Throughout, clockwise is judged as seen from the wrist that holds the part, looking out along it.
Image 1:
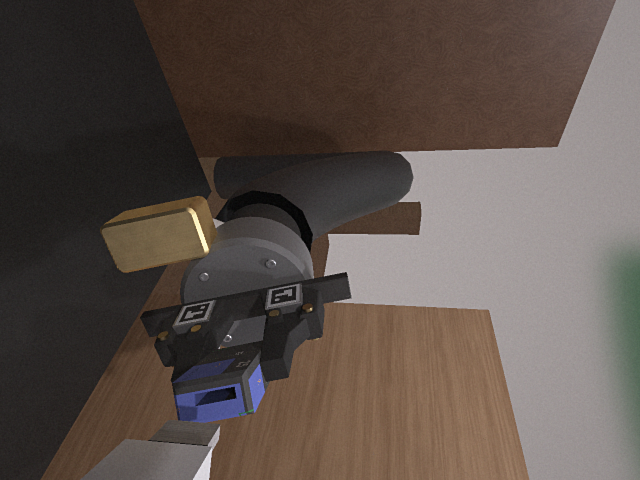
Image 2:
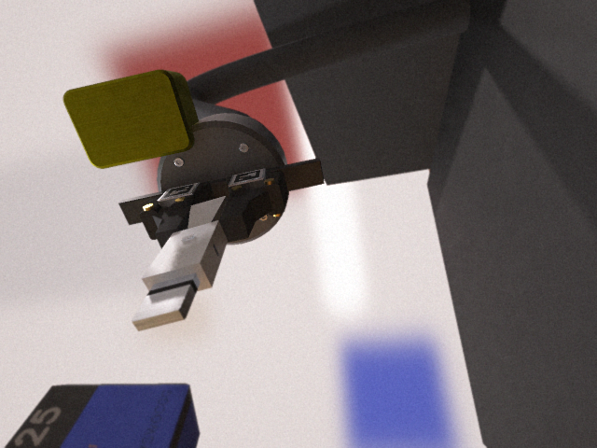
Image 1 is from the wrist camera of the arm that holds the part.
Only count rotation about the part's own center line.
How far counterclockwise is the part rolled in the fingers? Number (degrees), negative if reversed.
-5

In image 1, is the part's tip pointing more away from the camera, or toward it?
away

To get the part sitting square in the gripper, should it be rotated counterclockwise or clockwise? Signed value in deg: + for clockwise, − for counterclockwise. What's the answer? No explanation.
-5

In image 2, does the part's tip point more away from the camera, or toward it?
toward
